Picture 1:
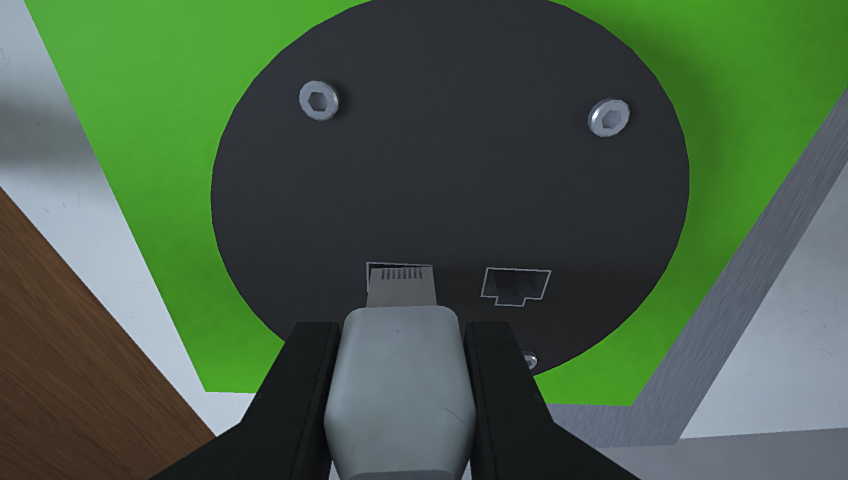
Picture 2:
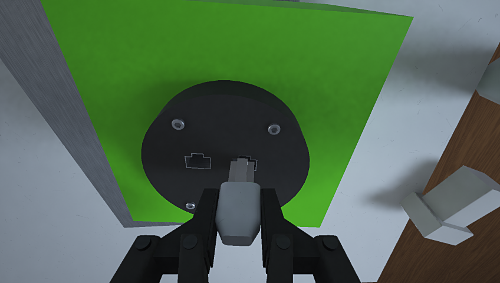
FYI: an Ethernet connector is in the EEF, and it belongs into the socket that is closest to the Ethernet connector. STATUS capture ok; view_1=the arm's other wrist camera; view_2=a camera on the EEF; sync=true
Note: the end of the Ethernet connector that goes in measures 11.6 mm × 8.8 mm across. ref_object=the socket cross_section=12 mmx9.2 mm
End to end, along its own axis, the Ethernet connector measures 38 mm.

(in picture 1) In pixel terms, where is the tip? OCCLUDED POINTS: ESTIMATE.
x=402, y=281

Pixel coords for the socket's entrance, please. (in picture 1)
x=399, y=278

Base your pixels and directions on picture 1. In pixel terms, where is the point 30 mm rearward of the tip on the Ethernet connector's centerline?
x=401, y=424

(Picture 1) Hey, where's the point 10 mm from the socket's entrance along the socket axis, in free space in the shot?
x=396, y=316

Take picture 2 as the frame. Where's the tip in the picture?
x=242, y=165

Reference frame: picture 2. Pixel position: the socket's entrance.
x=244, y=164

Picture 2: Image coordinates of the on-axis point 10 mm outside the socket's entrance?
x=243, y=179

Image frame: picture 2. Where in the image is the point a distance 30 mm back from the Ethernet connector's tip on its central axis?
x=238, y=221

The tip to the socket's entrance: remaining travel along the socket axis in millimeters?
0.7 mm

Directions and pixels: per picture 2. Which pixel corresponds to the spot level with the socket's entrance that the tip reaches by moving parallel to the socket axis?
x=242, y=164

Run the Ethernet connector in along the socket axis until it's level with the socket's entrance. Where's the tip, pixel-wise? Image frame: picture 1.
x=402, y=278

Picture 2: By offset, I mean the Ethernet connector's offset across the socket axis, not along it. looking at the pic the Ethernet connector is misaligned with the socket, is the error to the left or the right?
to the left

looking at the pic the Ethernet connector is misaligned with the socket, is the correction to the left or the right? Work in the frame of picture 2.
to the right

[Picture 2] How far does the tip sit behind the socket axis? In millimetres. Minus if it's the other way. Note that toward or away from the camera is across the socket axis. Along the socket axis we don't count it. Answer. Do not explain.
0.0

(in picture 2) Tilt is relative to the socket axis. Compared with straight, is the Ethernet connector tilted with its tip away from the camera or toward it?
It's tilted with its tip toward the camera.

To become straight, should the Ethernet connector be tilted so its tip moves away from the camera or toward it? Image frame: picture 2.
It should be tilted so its tip moves away from the camera.

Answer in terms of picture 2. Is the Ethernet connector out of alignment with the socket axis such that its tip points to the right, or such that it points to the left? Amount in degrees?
right, 2°

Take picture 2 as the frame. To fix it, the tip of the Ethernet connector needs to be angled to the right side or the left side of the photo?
It needs to be angled to the left side.

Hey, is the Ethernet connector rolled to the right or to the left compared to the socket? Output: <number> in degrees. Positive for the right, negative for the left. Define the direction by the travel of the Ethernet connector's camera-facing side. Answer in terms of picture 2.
-3

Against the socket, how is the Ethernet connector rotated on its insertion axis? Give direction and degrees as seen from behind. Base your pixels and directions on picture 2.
Anticlockwise 3°

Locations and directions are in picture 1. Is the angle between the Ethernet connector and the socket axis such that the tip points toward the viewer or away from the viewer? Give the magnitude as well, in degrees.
away, 5°
